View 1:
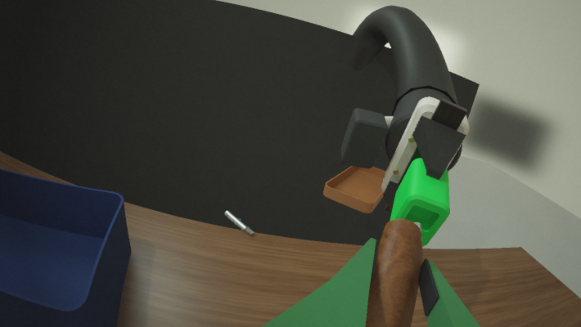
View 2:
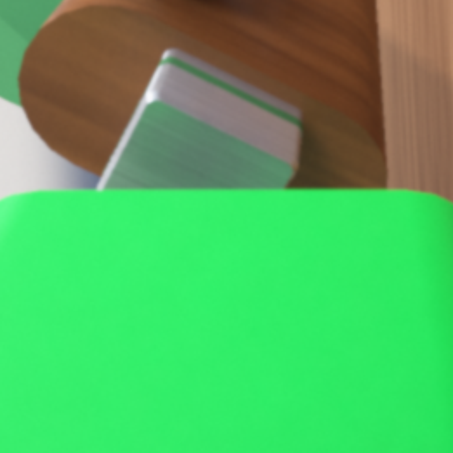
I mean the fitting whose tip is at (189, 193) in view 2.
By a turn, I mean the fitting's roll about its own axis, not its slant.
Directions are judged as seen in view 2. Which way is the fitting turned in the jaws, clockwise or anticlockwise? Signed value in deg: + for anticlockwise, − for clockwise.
-28
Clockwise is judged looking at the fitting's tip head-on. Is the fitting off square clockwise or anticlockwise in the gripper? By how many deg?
28 degrees clockwise
